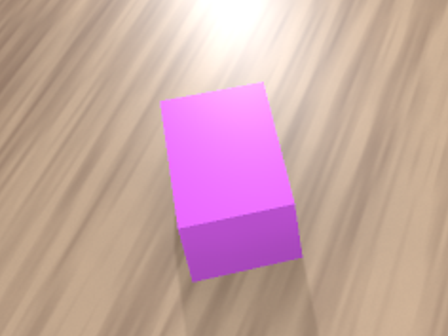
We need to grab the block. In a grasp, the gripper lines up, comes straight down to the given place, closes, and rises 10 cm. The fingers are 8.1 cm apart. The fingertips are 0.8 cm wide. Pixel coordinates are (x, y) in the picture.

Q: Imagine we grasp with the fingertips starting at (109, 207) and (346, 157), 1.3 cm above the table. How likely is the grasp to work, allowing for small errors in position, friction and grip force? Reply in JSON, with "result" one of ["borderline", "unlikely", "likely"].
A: {"result": "likely"}
